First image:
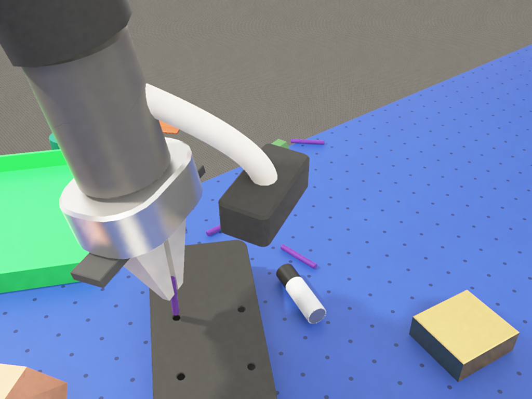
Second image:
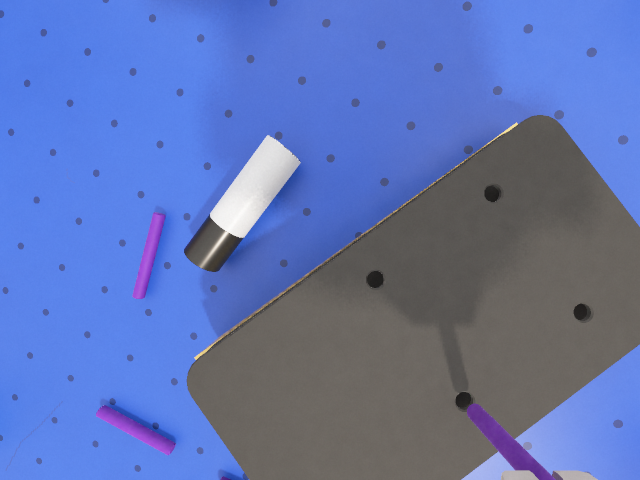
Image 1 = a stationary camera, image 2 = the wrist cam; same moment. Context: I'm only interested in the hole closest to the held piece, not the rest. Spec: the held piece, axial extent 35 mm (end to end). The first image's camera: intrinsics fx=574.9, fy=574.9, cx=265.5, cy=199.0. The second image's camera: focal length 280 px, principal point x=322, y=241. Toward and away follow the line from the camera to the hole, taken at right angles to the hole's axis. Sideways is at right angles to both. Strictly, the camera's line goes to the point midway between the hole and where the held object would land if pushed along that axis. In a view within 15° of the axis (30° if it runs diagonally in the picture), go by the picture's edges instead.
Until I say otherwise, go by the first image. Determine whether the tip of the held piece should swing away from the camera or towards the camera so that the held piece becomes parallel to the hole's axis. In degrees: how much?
0°
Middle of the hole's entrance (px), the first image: x=176, y=317
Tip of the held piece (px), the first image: x=176, y=312
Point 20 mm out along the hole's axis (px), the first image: x=173, y=298
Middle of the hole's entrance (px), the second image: x=465, y=401
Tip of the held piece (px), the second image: x=474, y=411
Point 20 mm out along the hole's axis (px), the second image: x=513, y=453
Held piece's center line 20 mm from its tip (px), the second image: x=531, y=471
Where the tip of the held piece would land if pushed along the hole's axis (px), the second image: x=464, y=401
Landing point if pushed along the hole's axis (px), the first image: x=176, y=317
